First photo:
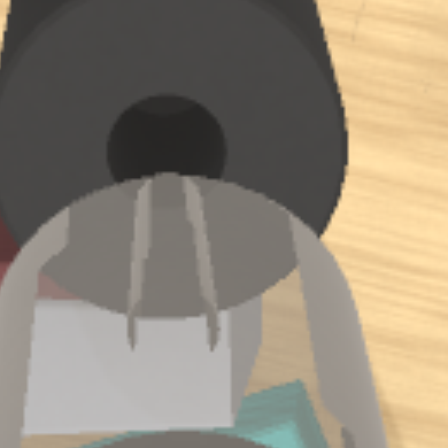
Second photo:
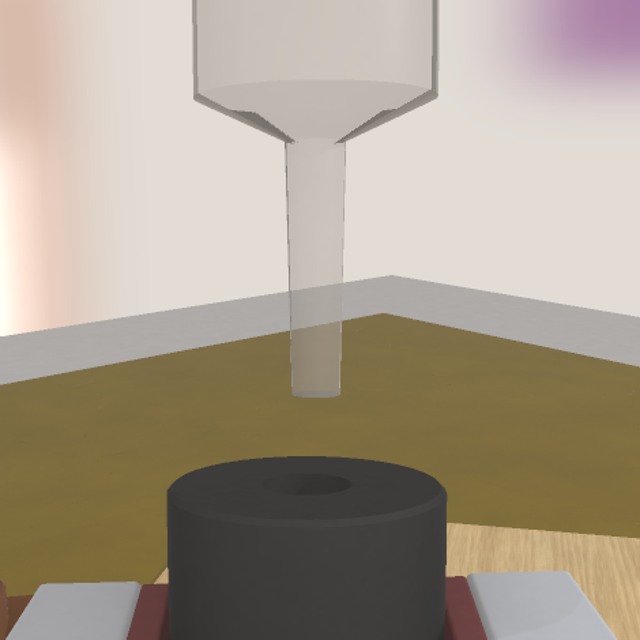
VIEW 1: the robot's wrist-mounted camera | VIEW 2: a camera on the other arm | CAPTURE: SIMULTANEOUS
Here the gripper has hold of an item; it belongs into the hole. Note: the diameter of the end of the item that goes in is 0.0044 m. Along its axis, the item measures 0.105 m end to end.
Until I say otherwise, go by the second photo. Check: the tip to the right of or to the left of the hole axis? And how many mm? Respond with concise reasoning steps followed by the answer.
Tip at [315, 394], hole at [306, 483]
Gap along the axis ≈ 6.7 mm
Pushed straight in, it lands at [316, 483]
Its miss has a component of 10.0 px right
Scale that way ≈ 13.56 px/mm
Offset = 10.0 / 13.56 = 0.7 mm
Answer: right, 0.7 mm
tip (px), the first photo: [168, 203]
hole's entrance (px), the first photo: [166, 152]
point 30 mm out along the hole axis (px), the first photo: [174, 355]
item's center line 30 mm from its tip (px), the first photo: [177, 430]
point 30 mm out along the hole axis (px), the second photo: [304, 68]
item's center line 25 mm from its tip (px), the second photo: [315, 44]
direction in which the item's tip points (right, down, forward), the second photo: [0.01, 1.00, 0.10]
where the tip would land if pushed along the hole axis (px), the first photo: [167, 164]
